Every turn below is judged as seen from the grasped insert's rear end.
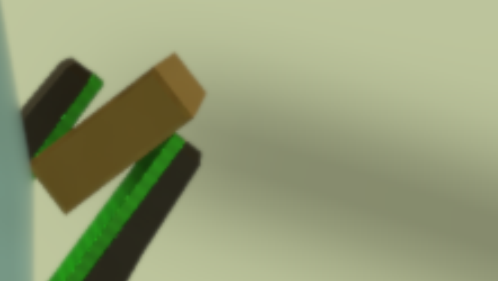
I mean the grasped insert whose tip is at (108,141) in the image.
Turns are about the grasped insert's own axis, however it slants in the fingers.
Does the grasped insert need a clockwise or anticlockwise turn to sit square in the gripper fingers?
clockwise
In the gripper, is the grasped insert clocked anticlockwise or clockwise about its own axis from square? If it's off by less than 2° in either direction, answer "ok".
anticlockwise
